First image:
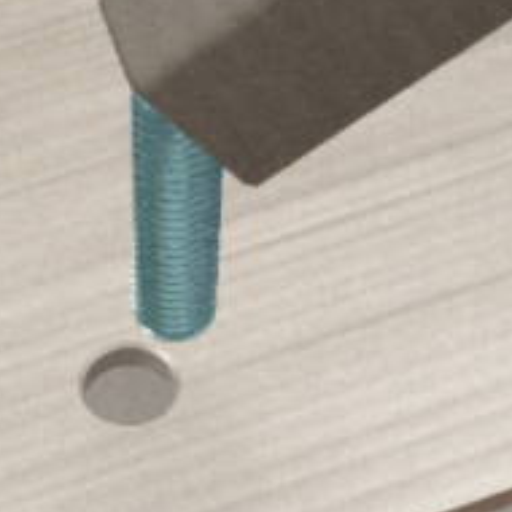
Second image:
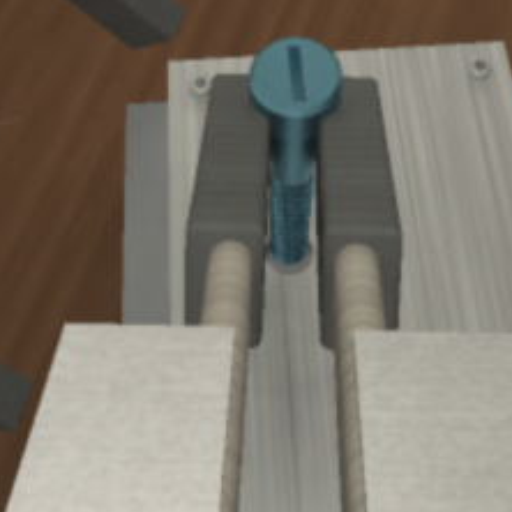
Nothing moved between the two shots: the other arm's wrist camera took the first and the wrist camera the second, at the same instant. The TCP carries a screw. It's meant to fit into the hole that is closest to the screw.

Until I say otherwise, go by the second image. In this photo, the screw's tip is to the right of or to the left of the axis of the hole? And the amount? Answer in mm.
0.2 mm left
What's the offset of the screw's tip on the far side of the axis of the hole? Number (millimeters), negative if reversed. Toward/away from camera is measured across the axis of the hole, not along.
-3.2
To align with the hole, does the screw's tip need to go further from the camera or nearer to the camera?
Further
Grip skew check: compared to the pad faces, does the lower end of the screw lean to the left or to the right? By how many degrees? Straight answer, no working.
0°
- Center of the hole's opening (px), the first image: (129,382)
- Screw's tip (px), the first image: (174,310)
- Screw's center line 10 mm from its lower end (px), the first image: (176,220)
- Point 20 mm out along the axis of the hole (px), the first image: (127,209)
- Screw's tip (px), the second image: (288,246)
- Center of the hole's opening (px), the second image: (289,251)
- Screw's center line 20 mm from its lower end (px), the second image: (291,178)
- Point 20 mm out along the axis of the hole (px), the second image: (292,186)
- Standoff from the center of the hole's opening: 8.1 mm
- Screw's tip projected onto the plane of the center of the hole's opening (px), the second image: (287,271)
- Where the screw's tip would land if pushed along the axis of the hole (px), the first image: (173,375)
